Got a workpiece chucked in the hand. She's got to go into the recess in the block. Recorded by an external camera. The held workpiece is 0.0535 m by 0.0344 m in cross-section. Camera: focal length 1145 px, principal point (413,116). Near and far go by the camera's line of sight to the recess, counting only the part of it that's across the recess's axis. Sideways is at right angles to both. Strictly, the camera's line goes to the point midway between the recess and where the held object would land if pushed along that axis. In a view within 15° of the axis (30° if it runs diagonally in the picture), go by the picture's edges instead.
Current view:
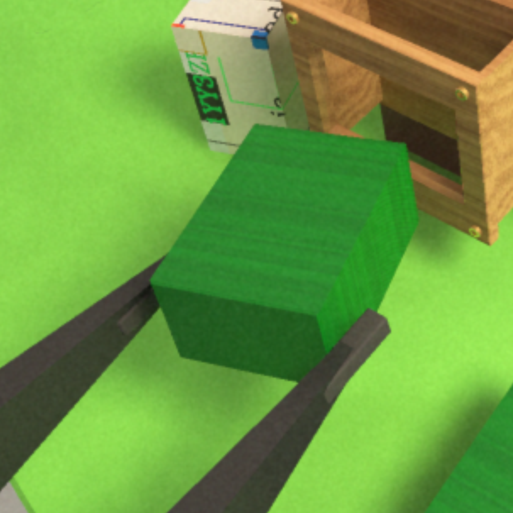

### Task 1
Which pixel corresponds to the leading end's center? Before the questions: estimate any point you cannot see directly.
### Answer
(338,171)
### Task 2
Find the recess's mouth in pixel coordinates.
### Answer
(384,123)
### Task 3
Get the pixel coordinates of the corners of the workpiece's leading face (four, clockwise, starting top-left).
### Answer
(258,124), (404,143), (417,217), (278,196)
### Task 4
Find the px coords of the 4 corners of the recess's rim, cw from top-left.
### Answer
(309,47), (450,111), (459,199), (327,132)
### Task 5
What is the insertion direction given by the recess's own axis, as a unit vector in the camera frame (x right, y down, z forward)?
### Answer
[0.61, -0.59, 0.52]
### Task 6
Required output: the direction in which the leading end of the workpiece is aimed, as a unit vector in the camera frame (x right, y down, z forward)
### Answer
[0.33, -0.63, 0.70]
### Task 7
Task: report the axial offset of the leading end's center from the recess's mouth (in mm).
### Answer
24.8
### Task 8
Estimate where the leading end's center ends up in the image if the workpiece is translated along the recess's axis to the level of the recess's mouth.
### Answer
(385,126)
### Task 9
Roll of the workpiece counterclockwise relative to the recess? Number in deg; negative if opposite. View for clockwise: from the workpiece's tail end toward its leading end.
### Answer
3
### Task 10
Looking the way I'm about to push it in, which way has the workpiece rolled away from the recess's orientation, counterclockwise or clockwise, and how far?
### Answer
Counterclockwise, 3°.
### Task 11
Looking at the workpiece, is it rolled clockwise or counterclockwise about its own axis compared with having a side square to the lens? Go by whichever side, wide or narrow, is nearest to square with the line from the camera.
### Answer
Counterclockwise
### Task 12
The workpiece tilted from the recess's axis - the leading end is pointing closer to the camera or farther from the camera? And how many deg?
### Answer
15° farther
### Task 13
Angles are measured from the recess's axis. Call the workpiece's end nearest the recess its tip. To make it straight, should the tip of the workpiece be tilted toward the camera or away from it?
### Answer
The tip should be tilted 15° toward the camera.
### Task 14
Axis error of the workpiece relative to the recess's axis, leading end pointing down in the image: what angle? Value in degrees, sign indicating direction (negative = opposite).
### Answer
-13
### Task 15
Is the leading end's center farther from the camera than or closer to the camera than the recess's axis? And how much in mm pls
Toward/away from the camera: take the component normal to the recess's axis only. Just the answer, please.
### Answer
1.5 mm farther
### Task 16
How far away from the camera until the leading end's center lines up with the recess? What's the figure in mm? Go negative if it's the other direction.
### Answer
-1.5
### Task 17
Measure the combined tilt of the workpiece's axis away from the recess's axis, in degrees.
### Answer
20
